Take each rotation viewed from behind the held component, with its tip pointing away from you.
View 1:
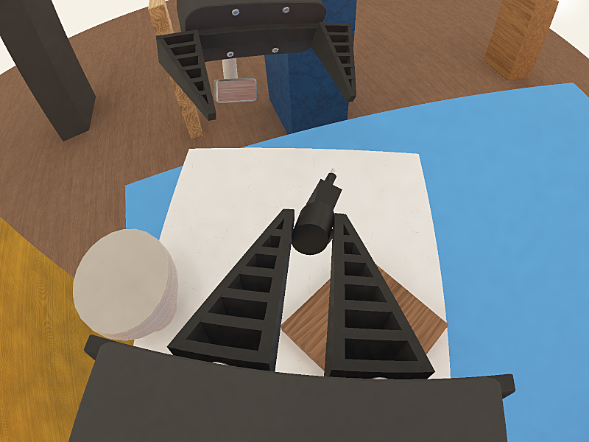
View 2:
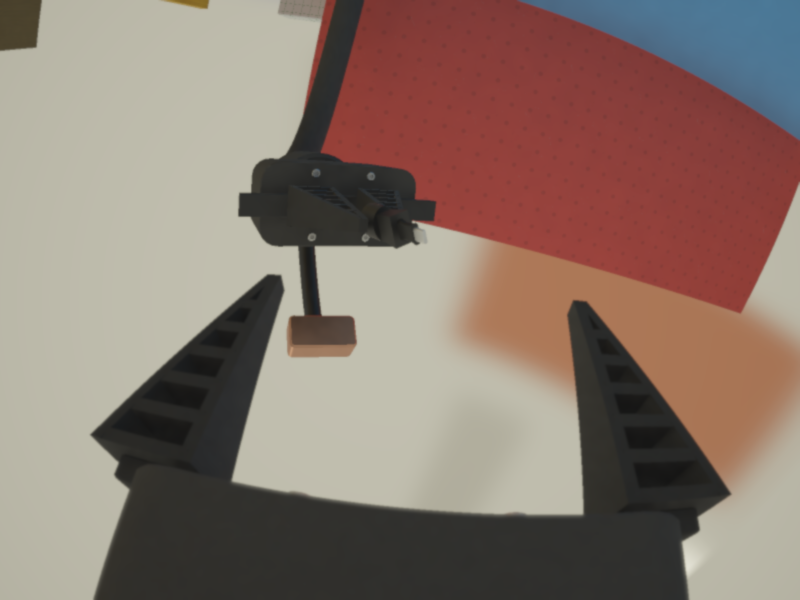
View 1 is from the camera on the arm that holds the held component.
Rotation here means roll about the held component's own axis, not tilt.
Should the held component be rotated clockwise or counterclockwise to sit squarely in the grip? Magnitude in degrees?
20 deg counterclockwise
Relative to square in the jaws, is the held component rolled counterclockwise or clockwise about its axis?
clockwise
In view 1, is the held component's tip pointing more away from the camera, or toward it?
away
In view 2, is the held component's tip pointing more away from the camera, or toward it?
toward
